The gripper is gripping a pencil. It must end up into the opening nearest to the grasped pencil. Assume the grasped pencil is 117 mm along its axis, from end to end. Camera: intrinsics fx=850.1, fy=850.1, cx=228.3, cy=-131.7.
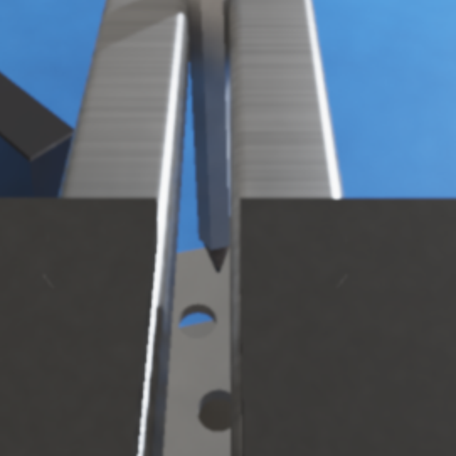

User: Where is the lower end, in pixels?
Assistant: (218, 271)
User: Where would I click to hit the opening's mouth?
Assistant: (218, 410)
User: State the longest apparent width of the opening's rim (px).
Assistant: 43 px
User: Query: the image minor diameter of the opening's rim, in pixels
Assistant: 42 px
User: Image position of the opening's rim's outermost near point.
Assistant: (218, 431)
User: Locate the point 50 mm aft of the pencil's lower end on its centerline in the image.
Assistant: (210, 53)
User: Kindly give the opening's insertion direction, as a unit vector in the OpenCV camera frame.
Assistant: [0.00, 0.91, 0.41]
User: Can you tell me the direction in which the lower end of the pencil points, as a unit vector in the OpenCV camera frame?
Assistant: [0.02, 0.92, 0.39]
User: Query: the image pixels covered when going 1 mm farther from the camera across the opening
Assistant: 4.9
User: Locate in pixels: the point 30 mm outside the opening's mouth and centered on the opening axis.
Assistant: (217, 305)
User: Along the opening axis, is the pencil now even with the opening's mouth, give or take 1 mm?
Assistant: no
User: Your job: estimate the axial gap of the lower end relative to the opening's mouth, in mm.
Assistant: 33 mm
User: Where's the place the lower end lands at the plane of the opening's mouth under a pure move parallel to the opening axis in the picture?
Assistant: (219, 386)
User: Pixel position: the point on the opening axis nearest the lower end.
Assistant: (217, 294)
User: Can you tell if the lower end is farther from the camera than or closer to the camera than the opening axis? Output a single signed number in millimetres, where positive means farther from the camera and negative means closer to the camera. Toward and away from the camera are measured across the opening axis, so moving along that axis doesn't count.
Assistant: +5
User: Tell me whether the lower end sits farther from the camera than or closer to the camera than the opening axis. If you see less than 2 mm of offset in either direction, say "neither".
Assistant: farther
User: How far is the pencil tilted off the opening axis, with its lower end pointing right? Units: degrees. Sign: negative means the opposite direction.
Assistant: +1
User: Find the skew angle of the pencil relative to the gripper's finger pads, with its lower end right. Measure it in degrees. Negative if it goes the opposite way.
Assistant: +1
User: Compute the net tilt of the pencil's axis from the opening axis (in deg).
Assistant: 1 degree
